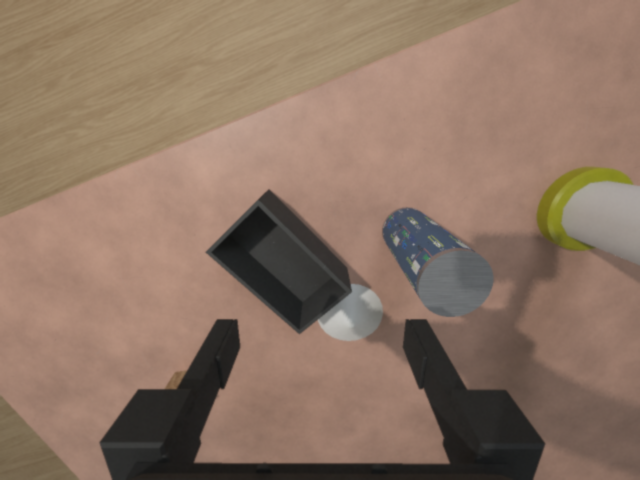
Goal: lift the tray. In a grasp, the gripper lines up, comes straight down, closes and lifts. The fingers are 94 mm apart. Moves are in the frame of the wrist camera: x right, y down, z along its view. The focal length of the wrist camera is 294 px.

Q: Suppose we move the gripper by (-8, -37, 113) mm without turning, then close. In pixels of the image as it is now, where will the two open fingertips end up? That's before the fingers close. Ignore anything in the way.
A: (263, 256) and (361, 256)

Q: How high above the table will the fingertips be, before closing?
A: 62 mm

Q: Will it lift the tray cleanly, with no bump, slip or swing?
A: No

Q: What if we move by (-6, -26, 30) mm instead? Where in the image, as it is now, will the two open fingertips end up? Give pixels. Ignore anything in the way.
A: (242, 281) and (382, 281)

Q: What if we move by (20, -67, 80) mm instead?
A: (289, 223) and (400, 223)

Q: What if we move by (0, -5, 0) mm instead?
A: (239, 325) and (403, 325)

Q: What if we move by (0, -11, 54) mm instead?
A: (258, 296) and (383, 296)
